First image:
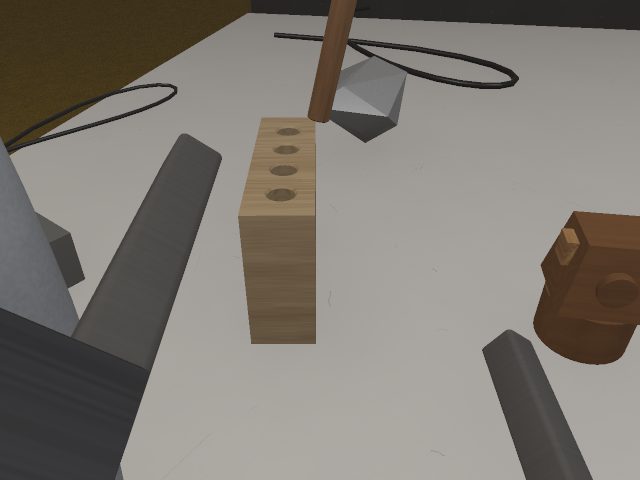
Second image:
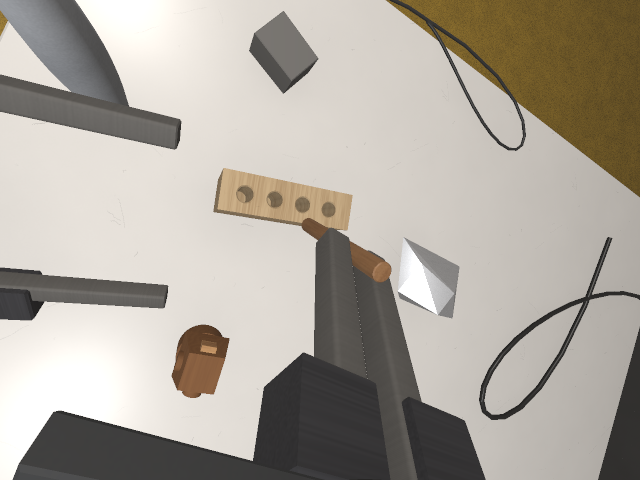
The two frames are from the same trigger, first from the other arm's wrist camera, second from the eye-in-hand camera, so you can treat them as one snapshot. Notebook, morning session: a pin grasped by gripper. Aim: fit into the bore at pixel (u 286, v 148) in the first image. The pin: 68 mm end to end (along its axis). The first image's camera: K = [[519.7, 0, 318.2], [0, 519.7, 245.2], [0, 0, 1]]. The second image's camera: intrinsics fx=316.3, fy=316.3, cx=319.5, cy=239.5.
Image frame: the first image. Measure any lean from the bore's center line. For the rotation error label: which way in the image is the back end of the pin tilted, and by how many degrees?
Right, 12.6°
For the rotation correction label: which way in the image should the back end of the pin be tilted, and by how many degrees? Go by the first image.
Left, 12.6°
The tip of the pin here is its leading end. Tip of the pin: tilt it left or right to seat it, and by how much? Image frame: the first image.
Right by 12.6°
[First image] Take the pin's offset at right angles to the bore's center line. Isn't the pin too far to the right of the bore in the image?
Yes
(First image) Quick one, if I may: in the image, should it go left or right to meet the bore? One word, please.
left
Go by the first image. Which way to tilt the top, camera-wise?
Toward the camera.
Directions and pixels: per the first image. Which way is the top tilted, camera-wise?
Away from the camera.
